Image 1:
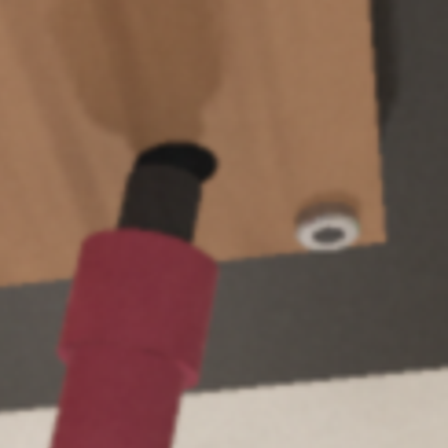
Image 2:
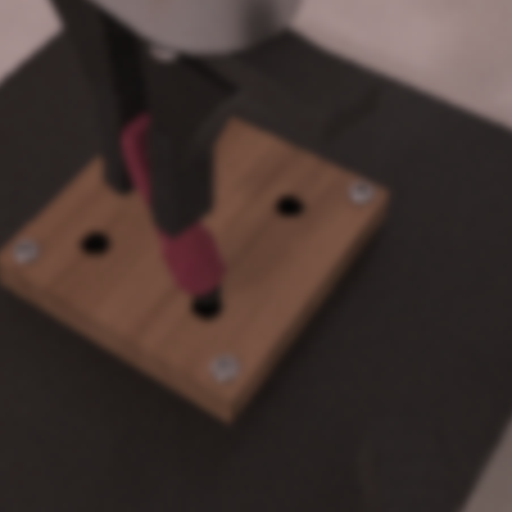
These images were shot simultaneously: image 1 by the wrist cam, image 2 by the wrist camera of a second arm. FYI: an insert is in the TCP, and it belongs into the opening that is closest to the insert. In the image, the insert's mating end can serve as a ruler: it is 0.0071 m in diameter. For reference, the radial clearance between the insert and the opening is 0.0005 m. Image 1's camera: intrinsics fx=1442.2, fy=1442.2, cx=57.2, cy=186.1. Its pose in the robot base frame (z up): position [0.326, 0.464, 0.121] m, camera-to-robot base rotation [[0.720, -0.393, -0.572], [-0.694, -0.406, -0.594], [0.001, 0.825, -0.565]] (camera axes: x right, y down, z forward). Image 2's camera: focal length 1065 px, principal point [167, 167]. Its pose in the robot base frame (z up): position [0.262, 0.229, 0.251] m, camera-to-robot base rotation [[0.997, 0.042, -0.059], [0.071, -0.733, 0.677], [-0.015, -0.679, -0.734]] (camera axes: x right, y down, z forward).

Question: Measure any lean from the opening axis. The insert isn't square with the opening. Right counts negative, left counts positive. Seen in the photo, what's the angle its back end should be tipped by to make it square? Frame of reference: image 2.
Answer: -16°
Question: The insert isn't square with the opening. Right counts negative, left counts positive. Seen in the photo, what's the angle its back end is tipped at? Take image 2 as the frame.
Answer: 16°
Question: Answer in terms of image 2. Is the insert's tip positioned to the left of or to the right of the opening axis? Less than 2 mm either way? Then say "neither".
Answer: neither
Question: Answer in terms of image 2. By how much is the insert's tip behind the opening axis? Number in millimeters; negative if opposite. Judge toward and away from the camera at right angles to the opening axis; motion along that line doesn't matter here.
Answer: 2
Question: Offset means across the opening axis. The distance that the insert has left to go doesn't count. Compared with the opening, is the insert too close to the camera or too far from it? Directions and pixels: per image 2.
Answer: Too far
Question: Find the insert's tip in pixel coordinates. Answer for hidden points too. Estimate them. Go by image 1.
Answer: [165, 181]
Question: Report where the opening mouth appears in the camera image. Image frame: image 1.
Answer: [175, 166]
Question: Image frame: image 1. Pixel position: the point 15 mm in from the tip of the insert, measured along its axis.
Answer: [134, 334]
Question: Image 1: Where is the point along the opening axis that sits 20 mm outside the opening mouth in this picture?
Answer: [186, 357]
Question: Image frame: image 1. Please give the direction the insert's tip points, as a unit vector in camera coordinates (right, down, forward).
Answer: [0.21, -0.89, 0.40]
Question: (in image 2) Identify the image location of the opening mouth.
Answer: [206, 306]
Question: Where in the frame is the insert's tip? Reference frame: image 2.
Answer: [208, 293]
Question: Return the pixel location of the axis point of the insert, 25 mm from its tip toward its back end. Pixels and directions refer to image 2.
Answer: [178, 225]
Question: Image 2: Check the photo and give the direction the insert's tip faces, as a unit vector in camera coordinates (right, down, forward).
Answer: [0.29, 0.68, 0.67]
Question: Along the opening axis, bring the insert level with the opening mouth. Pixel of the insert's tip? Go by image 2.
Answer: [208, 300]
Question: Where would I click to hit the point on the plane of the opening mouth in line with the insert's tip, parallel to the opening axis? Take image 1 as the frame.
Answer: [164, 156]
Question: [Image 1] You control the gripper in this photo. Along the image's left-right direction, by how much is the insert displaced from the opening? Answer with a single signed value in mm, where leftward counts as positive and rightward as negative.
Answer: +1 mm
